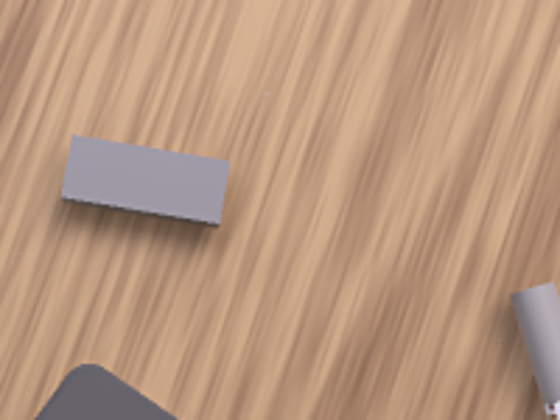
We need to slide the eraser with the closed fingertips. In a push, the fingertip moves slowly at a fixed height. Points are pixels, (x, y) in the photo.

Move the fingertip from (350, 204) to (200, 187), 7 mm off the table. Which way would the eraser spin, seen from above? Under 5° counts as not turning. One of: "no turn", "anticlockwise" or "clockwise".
no turn
